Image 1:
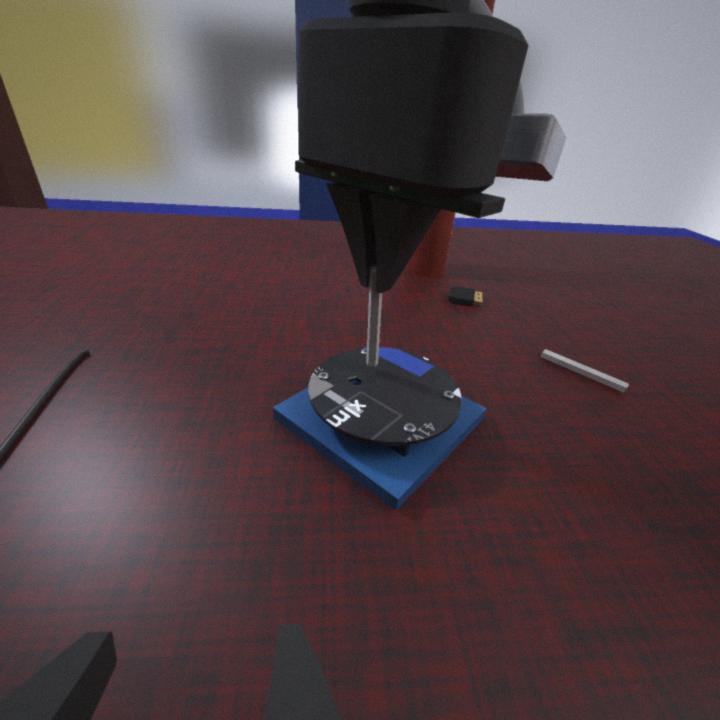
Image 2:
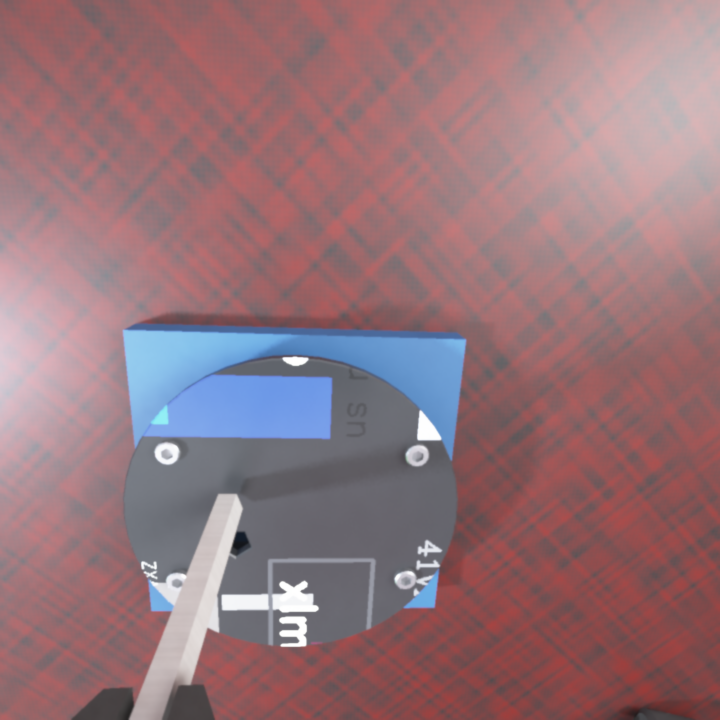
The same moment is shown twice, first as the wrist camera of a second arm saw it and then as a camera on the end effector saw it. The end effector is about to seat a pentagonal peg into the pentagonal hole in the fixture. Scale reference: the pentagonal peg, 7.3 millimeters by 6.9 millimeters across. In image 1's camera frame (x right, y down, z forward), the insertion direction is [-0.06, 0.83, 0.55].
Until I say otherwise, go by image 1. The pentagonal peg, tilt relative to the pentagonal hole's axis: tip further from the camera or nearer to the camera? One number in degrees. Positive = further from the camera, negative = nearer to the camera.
+1
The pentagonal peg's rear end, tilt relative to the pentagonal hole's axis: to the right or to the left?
left
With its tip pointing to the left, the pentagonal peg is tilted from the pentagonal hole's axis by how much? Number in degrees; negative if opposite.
-2
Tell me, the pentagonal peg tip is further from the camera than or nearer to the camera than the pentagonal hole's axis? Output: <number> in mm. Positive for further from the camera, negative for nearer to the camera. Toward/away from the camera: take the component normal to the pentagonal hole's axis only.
+12.6
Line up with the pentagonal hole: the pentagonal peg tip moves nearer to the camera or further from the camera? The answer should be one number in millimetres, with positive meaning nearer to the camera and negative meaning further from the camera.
+12.6
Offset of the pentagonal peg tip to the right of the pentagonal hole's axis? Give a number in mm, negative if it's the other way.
+9.3
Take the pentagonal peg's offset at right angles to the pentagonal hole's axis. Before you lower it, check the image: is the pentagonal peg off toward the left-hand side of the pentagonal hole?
No
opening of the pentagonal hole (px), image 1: [355, 380]
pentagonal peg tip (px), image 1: [372, 364]
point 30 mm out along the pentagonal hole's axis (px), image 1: [358, 337]
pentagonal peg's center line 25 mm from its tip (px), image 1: [373, 329]
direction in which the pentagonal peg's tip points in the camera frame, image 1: [-0.02, 0.83, 0.56]
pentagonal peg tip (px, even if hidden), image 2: [228, 503]
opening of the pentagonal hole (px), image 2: [235, 543]
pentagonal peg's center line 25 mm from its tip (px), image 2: [202, 576]
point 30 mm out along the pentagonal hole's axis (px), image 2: [210, 635]
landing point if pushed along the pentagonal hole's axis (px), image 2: [231, 493]
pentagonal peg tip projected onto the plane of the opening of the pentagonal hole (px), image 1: [371, 370]
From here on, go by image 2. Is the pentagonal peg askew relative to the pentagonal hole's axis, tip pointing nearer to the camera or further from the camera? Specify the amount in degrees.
2° nearer
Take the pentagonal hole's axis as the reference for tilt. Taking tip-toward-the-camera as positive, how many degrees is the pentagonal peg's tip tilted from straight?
2 degrees
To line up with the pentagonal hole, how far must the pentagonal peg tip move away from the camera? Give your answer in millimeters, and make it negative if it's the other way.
+15.0
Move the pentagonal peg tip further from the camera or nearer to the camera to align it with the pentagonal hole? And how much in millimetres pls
15.0 mm further
